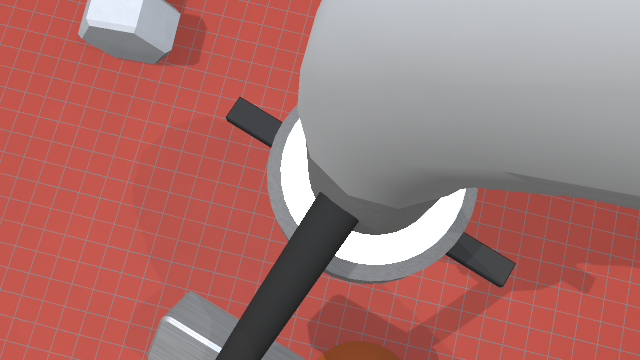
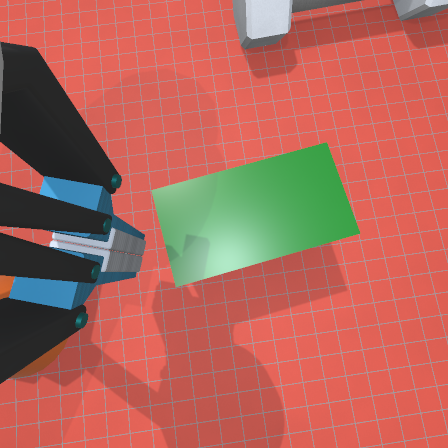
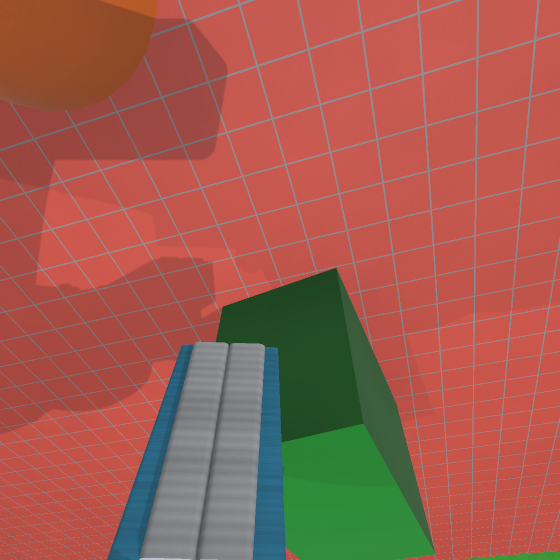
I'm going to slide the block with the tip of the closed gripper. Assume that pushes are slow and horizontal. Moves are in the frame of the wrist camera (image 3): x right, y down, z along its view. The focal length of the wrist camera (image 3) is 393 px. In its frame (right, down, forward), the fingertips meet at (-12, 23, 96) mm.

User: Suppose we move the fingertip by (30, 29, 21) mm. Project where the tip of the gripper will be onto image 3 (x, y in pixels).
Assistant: (339, 451)

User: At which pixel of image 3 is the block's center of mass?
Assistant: (324, 424)

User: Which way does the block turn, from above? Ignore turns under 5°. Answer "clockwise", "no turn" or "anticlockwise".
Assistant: clockwise

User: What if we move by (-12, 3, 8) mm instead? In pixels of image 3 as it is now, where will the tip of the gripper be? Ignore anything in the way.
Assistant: (191, 376)

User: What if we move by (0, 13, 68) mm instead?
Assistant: (251, 366)
